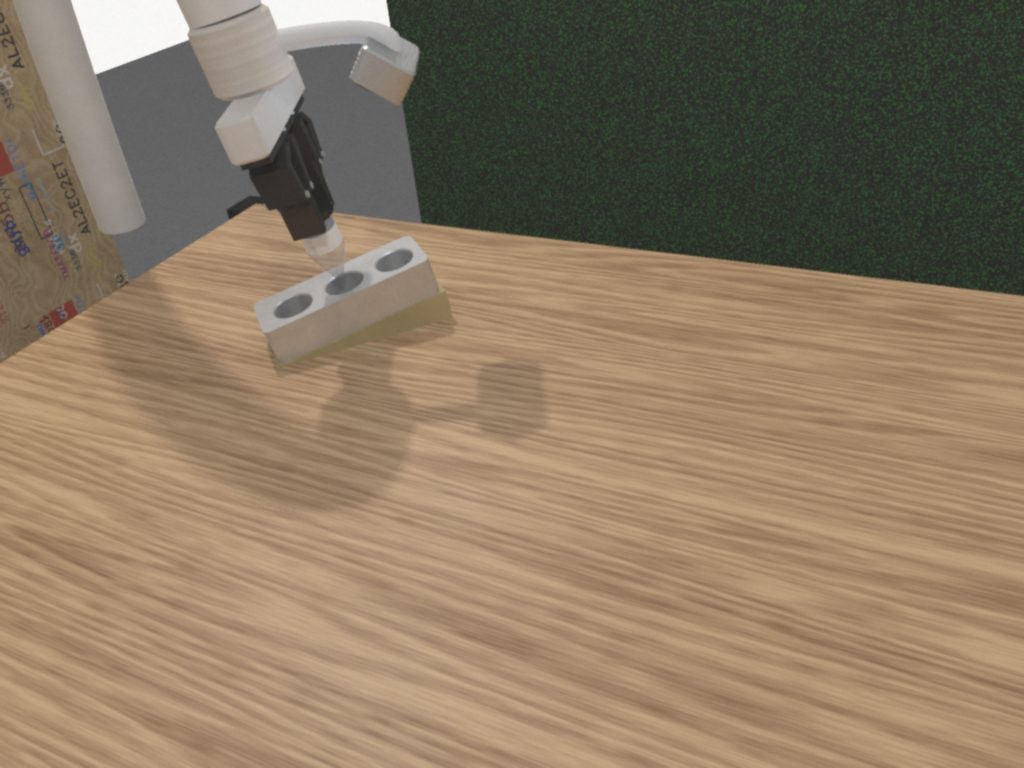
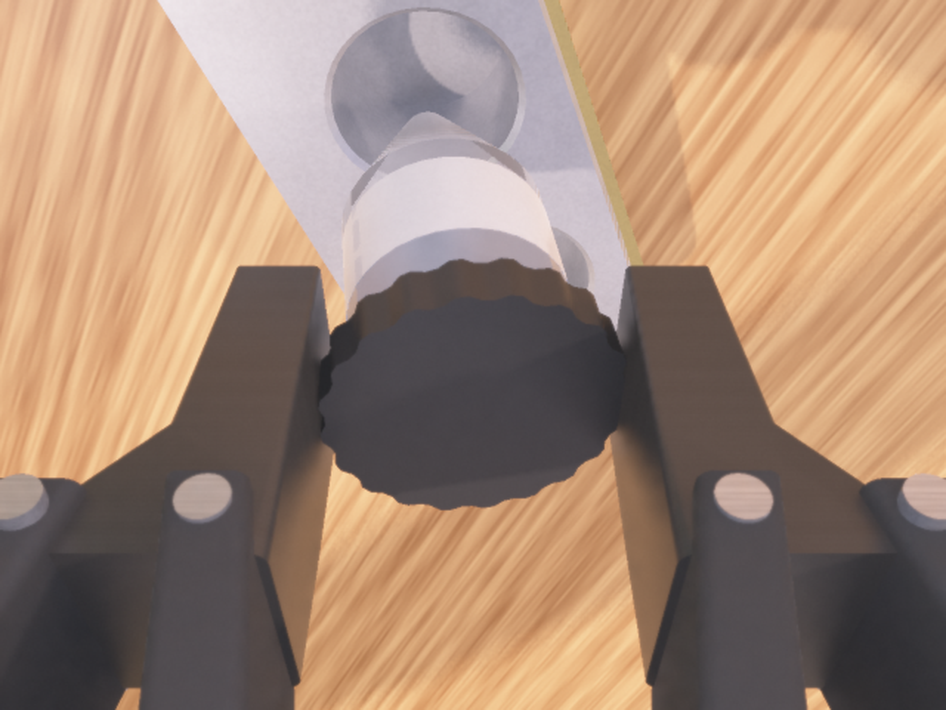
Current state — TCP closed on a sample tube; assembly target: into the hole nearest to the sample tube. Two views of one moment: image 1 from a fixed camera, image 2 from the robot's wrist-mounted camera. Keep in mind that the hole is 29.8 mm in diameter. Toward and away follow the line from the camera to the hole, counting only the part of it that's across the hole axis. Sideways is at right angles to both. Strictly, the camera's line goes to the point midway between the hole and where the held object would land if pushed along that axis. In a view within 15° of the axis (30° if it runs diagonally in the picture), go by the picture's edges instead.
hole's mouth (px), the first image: [343, 282]
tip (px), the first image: [339, 275]
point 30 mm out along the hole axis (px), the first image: [328, 248]
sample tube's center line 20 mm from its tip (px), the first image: [329, 254]
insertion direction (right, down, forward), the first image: [0.25, 0.75, 0.61]
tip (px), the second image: [426, 131]
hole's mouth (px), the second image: [425, 105]
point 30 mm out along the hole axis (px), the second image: [430, 217]
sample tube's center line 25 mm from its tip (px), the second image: [444, 228]
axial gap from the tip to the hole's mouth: 6 mm
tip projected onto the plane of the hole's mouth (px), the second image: [425, 110]
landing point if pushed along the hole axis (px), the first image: [342, 282]
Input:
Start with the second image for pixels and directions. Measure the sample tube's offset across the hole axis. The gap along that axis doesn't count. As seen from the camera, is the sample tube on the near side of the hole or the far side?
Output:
far
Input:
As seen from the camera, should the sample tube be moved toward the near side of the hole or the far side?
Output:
near
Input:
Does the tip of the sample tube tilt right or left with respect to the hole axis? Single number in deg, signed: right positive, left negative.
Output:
-4
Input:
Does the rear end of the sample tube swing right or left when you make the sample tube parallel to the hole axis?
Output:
left
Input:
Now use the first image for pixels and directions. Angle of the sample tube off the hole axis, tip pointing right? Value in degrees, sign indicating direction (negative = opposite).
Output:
1
